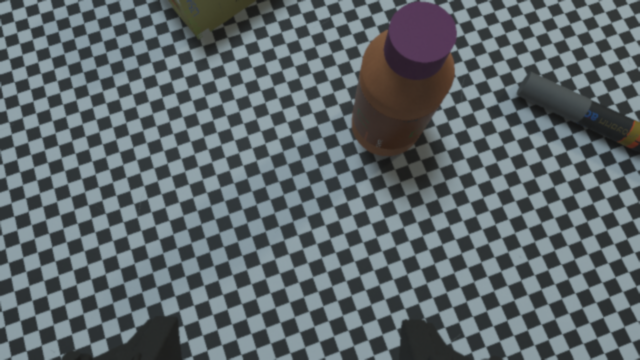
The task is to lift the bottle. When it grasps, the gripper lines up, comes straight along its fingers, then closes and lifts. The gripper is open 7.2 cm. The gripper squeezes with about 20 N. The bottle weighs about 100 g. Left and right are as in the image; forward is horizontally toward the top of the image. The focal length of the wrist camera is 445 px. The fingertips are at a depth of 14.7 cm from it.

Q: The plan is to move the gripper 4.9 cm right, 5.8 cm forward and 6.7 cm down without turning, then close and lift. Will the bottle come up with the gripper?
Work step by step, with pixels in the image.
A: Open fingertips: [327, 208] and [469, 209]
Their height above the table: 4.8 cm
Way in: clear.
Between the pads: nothing. They close 3.8 cm to the side of it.
Answer: No.
